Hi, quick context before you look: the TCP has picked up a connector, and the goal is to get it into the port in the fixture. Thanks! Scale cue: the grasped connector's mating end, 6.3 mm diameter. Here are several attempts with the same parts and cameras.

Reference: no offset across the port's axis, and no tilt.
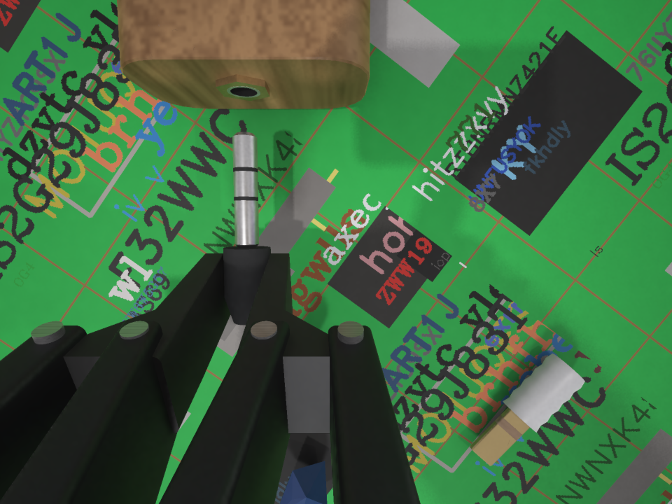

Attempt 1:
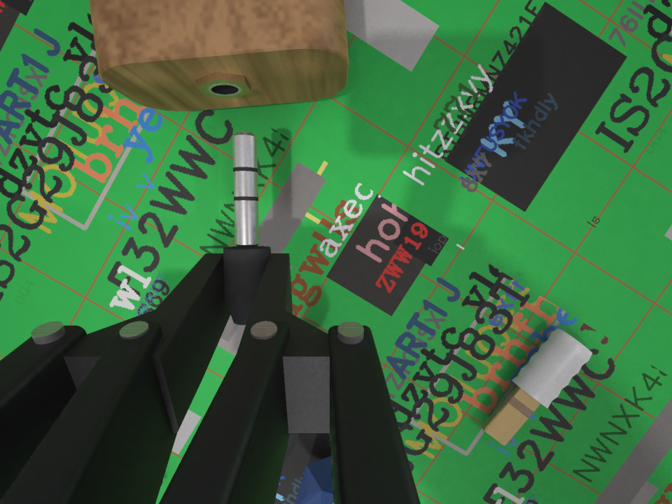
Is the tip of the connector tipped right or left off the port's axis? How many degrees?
Right, 5°
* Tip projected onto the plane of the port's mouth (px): (240, 88)
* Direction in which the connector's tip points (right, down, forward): [0.00, -1.00, -0.09]

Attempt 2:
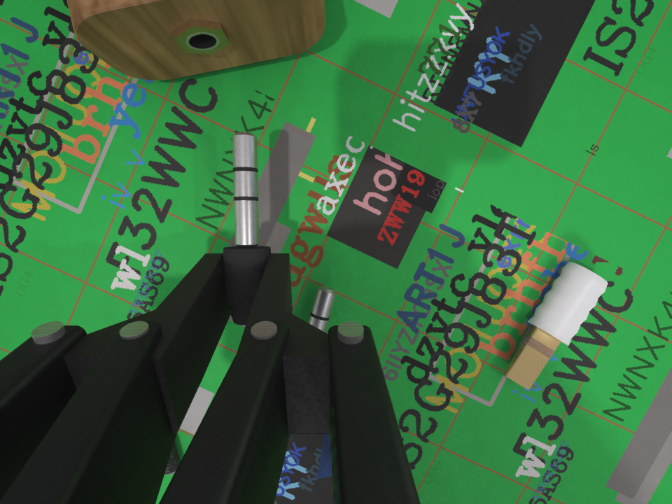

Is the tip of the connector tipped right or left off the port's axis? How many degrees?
Right, 10°

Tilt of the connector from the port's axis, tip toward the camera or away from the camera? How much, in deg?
Toward, 4°
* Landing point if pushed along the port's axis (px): (225, 38)
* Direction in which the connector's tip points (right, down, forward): [0.00, -1.00, -0.09]

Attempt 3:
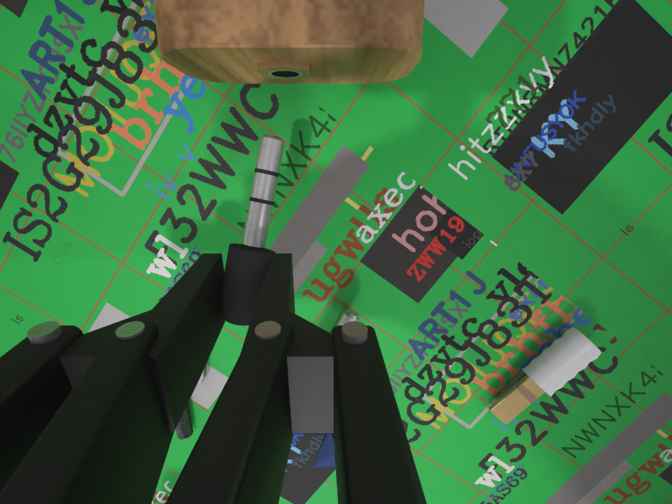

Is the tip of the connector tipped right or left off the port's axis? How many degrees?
Right, 13°

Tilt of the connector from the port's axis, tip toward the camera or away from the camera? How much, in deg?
Away, 6°
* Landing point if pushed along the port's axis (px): (271, 75)
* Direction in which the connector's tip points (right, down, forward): [0.20, -0.97, -0.11]

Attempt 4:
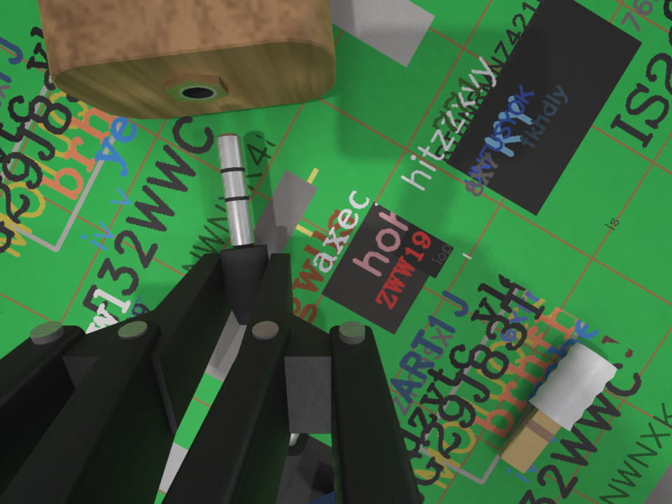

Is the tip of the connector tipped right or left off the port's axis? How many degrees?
0°

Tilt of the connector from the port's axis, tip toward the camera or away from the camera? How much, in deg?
0°
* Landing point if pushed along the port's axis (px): (224, 106)
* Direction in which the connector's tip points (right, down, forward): [-0.12, -0.99, -0.08]

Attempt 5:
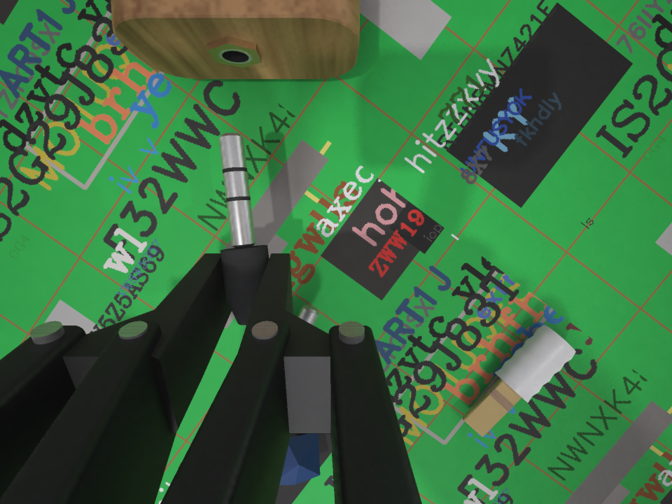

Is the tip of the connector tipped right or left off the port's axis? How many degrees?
Left, 5°

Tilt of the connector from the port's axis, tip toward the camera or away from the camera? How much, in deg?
Away, 2°
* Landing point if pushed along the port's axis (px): (228, 53)
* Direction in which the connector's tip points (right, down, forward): [-0.10, -0.99, -0.09]

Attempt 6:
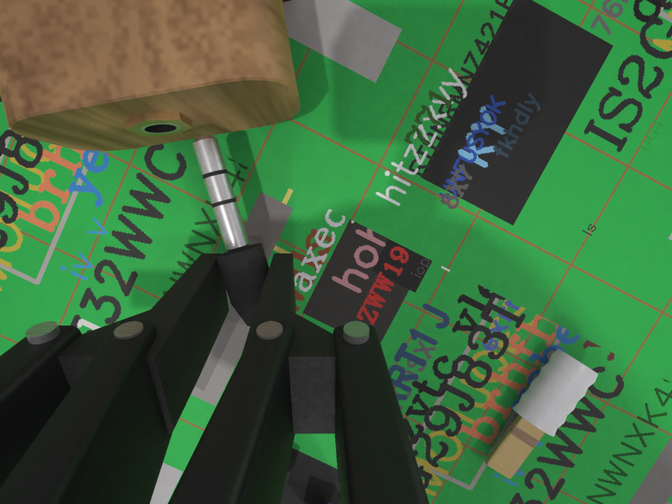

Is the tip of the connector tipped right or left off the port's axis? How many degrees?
Left, 6°

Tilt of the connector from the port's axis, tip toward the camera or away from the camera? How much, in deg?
Toward, 1°
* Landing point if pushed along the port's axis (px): (202, 132)
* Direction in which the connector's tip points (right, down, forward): [-0.26, -0.95, -0.16]

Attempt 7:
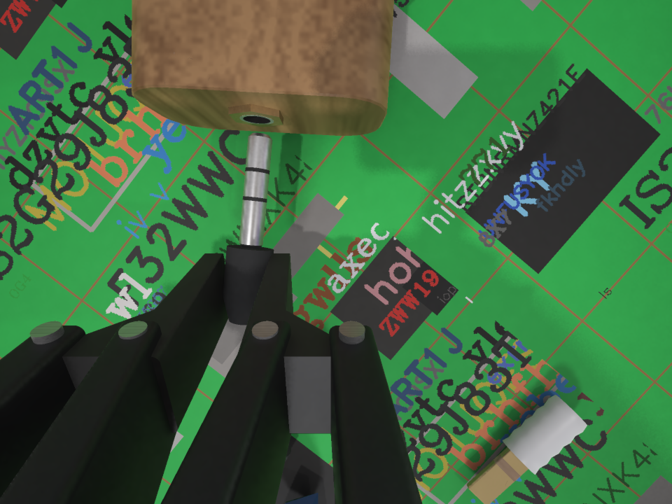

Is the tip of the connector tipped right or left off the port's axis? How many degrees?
Right, 3°
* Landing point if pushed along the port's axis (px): (261, 123)
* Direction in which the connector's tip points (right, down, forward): [0.11, -0.99, -0.09]
